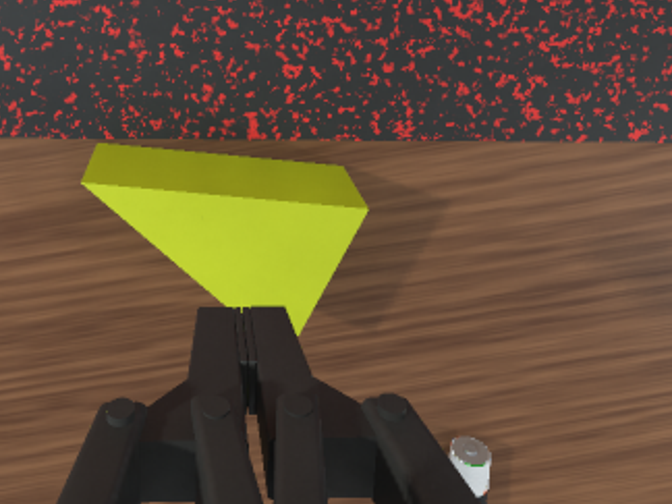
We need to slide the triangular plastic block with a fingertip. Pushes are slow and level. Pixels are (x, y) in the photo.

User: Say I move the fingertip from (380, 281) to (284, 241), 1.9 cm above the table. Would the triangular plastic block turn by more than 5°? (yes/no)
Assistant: no

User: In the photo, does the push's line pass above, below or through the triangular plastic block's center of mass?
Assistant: Through it

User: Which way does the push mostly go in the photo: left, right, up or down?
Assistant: left
